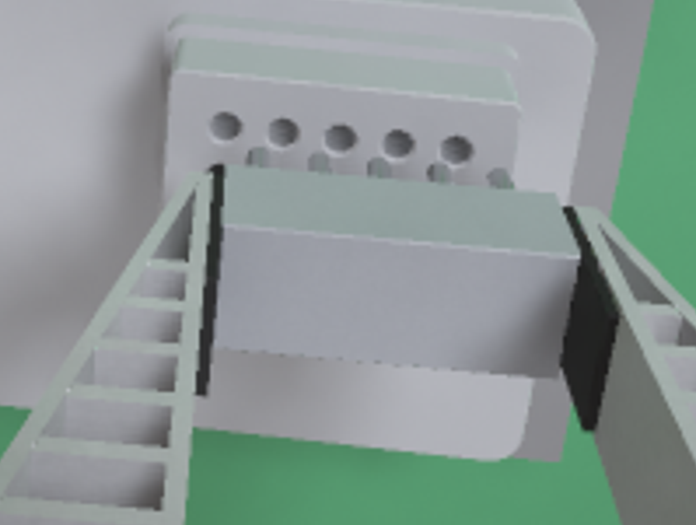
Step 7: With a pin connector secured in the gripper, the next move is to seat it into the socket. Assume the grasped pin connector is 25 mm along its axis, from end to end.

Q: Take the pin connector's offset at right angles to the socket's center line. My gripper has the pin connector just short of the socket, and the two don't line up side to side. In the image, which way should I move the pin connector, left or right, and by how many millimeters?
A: Left, 5.0 mm

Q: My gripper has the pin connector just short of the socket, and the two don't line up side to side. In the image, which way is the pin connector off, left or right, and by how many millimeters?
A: Right, 5.0 mm

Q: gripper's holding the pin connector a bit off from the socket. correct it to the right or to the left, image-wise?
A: to the left

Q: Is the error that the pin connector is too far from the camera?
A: Yes

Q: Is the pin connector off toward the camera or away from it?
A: away
